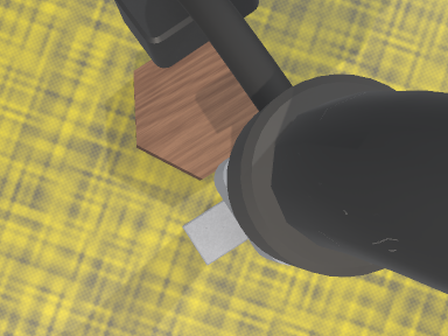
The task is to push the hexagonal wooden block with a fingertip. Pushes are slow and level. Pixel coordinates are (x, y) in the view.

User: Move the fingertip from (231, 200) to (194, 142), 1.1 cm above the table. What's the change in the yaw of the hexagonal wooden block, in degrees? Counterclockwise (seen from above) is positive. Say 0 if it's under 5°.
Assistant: -6
